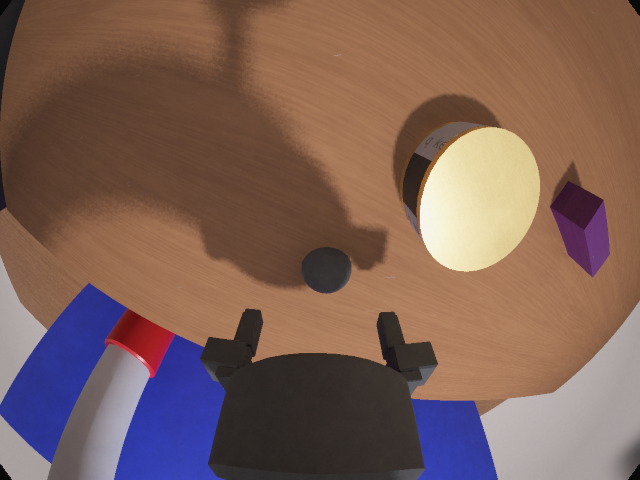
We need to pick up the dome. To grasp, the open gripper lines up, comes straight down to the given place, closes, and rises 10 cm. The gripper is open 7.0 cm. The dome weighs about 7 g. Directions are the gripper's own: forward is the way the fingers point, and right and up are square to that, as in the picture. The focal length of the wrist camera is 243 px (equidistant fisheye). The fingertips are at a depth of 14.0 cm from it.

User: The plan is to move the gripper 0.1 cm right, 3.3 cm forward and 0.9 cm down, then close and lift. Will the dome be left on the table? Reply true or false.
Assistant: true

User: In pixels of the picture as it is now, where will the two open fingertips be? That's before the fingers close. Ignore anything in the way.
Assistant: [274, 291] and [369, 293]

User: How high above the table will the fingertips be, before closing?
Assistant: 0.7 cm
